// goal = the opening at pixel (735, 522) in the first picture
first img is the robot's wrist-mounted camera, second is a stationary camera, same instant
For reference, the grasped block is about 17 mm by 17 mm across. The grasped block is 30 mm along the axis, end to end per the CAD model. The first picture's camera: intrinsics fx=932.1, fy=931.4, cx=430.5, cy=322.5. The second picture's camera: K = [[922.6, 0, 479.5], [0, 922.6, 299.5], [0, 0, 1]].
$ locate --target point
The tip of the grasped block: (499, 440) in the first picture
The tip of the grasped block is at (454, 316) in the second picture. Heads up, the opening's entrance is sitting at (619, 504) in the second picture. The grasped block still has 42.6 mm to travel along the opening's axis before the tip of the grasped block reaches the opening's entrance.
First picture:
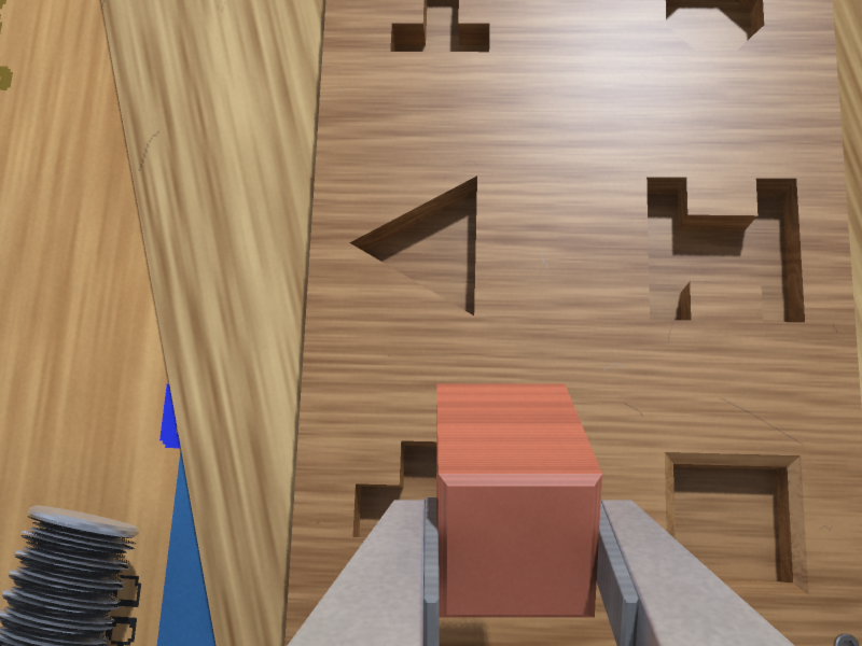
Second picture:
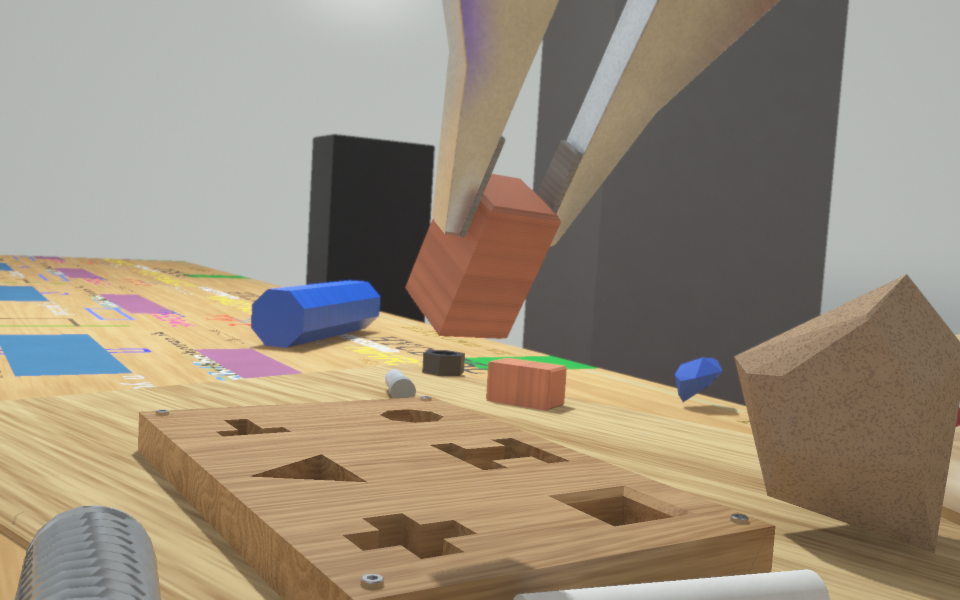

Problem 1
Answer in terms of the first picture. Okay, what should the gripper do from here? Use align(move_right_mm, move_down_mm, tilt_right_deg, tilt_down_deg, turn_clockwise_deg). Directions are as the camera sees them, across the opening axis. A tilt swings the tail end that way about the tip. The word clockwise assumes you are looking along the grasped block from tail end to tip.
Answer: align(41.9, 10.3, -3, -29, 1)
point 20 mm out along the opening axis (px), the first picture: (769, 520)
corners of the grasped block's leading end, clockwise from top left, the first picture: (443, 387), (556, 387), (552, 490), (443, 490)
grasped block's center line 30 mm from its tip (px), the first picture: (519, 551)
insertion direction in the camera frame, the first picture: [0.05, 0.23, 0.97]
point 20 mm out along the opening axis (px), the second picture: (626, 419)
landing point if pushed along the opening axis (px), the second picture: (442, 514)
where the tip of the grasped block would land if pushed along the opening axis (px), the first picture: (495, 464)
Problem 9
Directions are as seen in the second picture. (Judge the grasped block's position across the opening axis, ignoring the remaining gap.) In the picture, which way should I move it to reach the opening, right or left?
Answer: right
